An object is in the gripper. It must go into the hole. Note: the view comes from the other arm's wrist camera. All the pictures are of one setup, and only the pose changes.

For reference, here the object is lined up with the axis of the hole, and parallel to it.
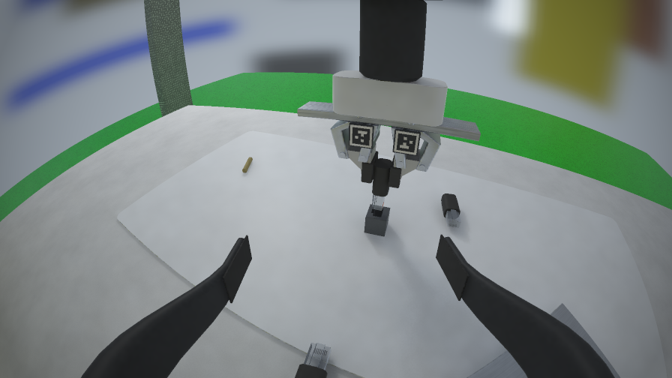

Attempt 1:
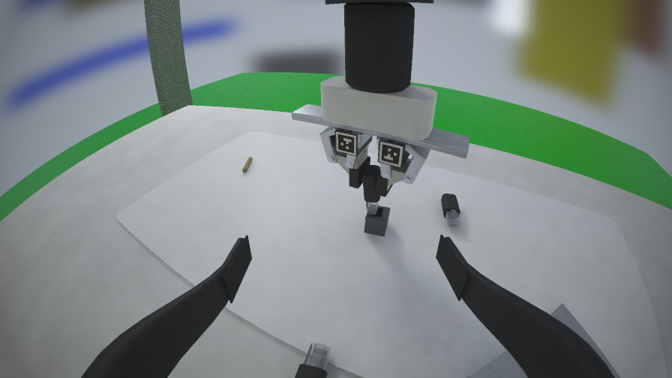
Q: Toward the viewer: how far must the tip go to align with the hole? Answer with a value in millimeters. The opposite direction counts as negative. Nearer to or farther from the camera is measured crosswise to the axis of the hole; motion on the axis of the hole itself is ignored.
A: 0.3
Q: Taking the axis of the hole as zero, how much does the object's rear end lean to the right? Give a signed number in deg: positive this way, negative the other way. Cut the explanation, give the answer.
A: -6
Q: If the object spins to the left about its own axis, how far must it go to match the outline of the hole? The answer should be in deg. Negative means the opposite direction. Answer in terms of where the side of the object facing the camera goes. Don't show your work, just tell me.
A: 1
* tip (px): [373, 209]
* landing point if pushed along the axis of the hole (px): [373, 211]

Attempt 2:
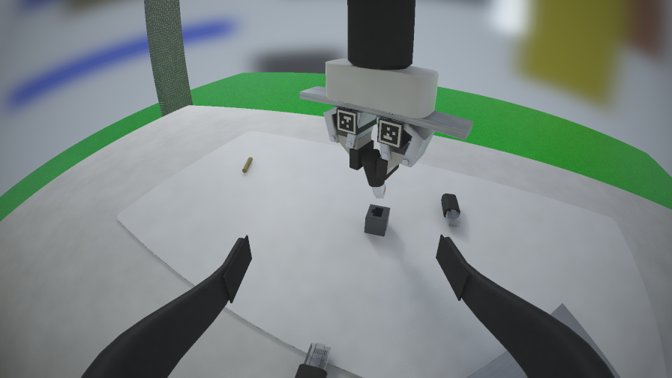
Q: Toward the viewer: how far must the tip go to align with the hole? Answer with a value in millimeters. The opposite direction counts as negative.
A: 5.7
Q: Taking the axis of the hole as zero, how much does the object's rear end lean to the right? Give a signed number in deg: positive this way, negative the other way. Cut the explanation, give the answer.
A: -15
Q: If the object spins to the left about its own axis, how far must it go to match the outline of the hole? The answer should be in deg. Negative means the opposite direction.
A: -1
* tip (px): [381, 193]
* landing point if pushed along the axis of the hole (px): [379, 207]

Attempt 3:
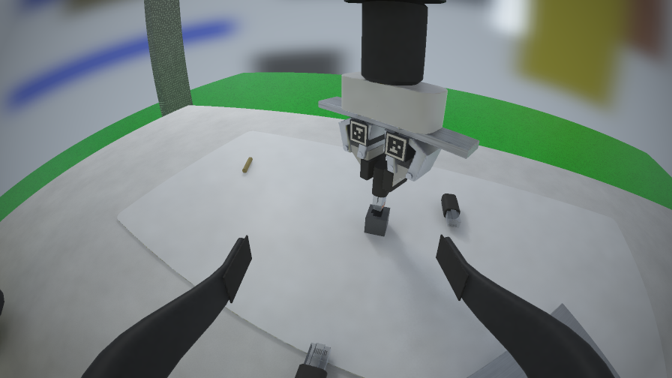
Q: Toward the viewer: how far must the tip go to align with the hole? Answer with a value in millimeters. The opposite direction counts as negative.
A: 2.2
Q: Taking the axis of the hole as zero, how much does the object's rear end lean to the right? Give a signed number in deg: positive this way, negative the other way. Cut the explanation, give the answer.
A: 0
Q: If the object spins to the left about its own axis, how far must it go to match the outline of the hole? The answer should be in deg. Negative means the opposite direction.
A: -10
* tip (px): [379, 206]
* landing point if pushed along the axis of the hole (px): [378, 210]

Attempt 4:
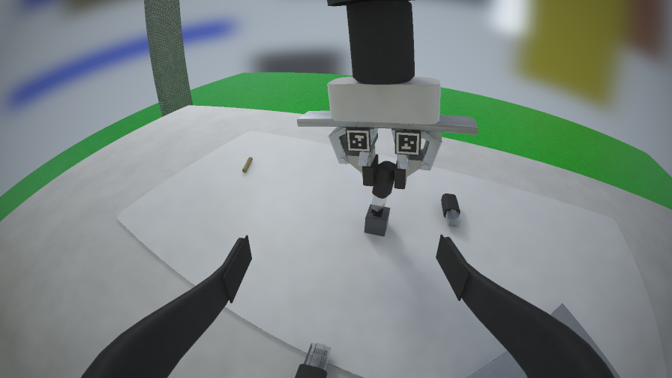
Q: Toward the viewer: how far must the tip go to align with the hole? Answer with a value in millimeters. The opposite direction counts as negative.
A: 1.4
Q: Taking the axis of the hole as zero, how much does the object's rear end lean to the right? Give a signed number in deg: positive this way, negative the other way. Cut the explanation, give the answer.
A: 6
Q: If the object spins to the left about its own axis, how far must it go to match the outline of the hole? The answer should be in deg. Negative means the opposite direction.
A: -23
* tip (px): [378, 207]
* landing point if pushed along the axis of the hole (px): [377, 210]

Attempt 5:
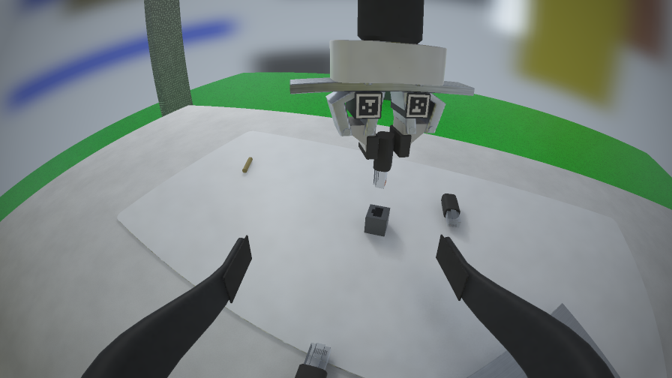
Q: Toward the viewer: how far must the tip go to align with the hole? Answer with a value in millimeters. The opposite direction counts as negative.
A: -3.5
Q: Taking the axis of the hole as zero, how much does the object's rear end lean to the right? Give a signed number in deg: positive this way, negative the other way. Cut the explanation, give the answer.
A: 0
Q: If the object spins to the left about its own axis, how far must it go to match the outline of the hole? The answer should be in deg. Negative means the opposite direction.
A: -1
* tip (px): [380, 184]
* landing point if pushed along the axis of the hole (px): [377, 214]
